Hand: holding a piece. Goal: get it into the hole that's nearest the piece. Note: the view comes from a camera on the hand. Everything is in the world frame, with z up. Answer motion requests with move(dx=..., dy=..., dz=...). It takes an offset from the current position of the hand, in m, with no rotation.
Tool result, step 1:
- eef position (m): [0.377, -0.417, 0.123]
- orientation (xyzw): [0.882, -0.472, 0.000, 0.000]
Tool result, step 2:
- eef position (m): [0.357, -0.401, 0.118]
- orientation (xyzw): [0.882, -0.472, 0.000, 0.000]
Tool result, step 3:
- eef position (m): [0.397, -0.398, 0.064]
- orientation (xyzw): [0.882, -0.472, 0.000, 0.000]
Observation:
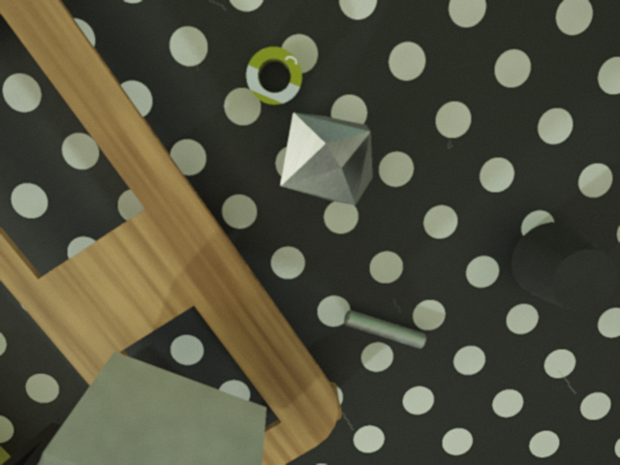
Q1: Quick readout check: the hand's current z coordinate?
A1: 0.064
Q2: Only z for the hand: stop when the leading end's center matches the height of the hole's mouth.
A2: move(dx=0.000, dy=0.000, dz=-0.011)
